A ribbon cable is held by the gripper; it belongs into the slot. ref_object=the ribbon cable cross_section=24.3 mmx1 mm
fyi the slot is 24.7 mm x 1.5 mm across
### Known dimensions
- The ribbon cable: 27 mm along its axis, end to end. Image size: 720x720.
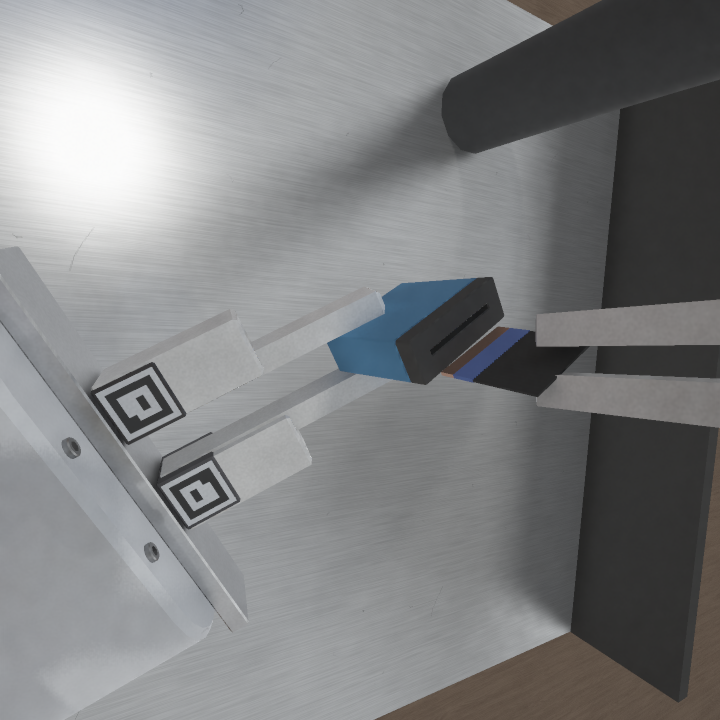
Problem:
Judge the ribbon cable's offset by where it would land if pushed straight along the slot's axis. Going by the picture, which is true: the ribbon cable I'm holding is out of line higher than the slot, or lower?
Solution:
lower
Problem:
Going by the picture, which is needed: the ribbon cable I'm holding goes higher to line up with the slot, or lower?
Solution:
higher
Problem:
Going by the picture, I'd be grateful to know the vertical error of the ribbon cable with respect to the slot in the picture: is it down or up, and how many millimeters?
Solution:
Down, 5.5 mm
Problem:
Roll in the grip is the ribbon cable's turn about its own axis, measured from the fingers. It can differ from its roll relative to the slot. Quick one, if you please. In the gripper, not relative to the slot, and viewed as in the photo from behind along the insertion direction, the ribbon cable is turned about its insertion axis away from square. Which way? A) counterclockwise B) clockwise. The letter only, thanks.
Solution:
A
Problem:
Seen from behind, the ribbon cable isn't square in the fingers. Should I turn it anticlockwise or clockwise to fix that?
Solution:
clockwise
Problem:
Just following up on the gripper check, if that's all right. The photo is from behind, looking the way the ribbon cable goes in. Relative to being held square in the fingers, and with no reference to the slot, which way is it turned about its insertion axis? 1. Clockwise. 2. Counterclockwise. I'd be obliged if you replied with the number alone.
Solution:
2
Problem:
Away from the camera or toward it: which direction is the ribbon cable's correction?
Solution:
Toward the camera.
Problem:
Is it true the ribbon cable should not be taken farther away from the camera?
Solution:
Yes
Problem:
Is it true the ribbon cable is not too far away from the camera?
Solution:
No
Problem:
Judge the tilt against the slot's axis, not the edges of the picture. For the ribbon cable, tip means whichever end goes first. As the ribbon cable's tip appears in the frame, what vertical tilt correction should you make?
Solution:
Tip tilted down
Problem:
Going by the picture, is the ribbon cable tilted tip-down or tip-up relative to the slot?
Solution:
tip-up
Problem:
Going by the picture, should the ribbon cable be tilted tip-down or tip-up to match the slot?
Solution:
tip-down
